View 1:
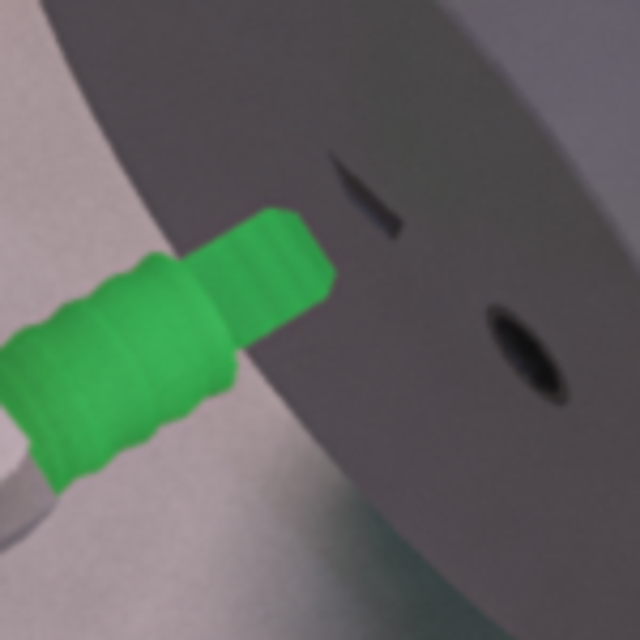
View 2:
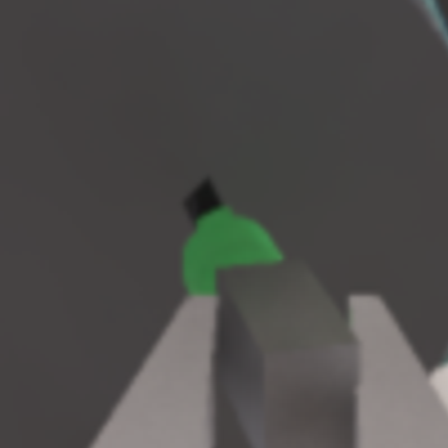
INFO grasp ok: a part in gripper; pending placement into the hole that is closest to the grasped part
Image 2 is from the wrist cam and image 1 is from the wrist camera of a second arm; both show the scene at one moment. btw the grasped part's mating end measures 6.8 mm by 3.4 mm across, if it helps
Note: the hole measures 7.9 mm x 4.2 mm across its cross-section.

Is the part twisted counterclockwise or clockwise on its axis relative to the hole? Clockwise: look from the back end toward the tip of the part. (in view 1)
clockwise
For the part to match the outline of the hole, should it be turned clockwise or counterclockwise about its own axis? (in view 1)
counterclockwise
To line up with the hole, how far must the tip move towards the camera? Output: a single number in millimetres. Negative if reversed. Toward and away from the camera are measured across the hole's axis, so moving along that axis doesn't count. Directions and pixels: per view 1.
-0.2
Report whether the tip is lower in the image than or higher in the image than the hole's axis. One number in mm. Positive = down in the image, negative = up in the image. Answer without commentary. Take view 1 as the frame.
0.1
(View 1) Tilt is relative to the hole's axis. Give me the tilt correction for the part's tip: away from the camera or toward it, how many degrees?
Toward the camera, 9°
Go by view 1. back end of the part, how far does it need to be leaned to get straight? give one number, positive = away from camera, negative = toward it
+9°
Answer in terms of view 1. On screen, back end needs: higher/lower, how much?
Lower, 5°
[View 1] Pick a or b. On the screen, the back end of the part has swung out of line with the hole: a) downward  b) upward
b
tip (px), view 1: (309, 248)
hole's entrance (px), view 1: (367, 203)
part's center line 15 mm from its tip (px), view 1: (124, 360)
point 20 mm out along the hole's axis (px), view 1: (127, 385)
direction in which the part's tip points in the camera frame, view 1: [0.76, -0.41, 0.50]
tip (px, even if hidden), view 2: (210, 231)
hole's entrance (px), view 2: (206, 212)
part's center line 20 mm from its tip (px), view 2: (248, 298)
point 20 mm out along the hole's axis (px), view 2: (212, 291)
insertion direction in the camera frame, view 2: [-0.08, -0.37, 0.93]
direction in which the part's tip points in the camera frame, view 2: [-0.24, -0.28, 0.93]
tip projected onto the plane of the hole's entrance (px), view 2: (208, 212)
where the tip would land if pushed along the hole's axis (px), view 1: (369, 203)
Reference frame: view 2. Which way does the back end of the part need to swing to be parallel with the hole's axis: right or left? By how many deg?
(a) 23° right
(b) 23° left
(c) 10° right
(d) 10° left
d
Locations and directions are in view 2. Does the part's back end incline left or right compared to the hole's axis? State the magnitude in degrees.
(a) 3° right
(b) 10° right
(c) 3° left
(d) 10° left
b
